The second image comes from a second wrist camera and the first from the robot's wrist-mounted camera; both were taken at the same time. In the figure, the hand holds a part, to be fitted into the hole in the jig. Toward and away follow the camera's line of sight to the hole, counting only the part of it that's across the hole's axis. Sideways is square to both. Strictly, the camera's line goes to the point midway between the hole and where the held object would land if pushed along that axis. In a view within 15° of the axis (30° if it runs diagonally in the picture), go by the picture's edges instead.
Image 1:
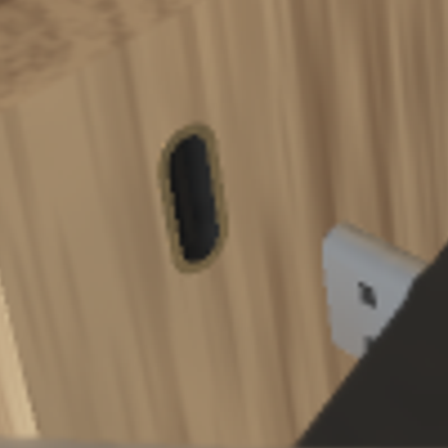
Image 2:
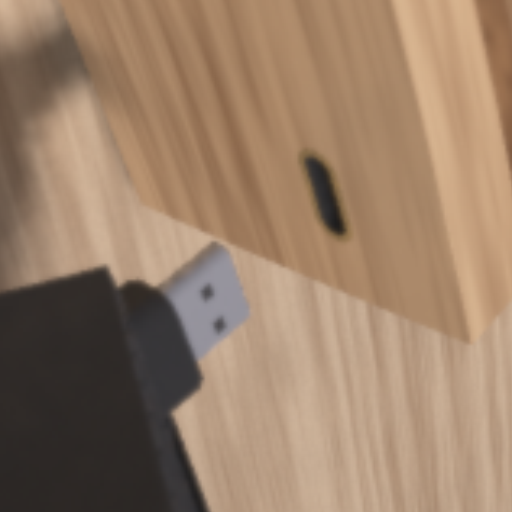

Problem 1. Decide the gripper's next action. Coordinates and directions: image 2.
It's lined up and straight, so guide it straight in.
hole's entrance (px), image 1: [193, 200]
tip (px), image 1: [340, 283]
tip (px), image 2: [232, 278]
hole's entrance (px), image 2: [325, 196]
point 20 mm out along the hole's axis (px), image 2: [154, 344]
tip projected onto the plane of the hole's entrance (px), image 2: [325, 196]
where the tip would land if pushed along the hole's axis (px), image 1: [193, 200]
